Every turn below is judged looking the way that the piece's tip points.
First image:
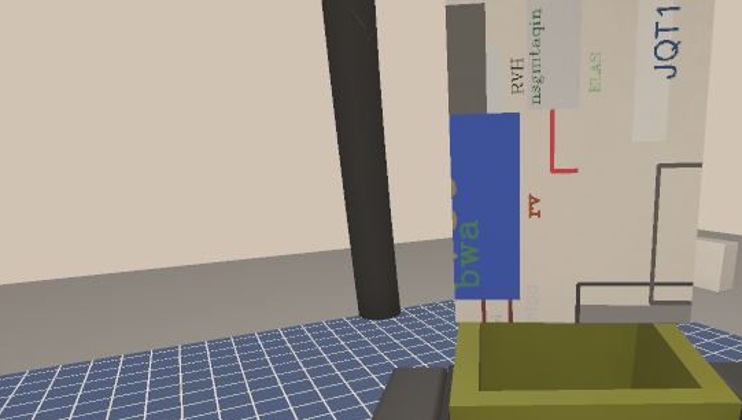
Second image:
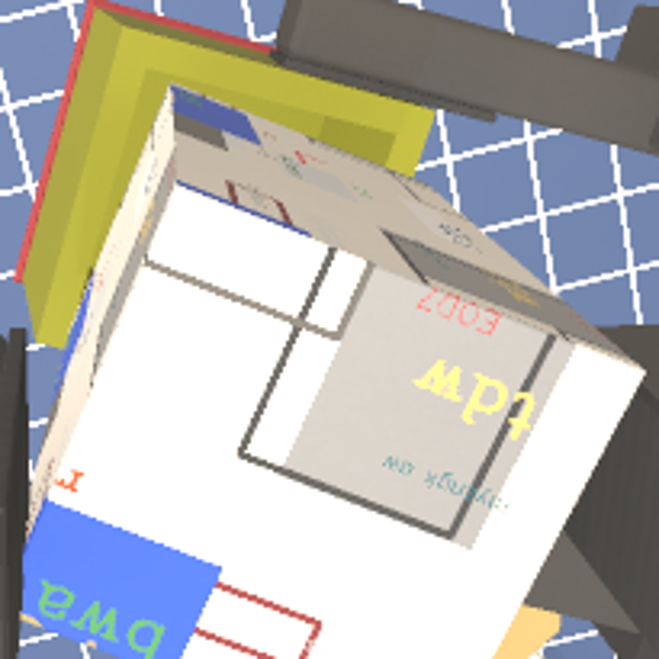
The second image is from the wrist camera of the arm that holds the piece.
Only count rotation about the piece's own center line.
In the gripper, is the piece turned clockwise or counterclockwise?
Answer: clockwise
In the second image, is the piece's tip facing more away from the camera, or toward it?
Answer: away
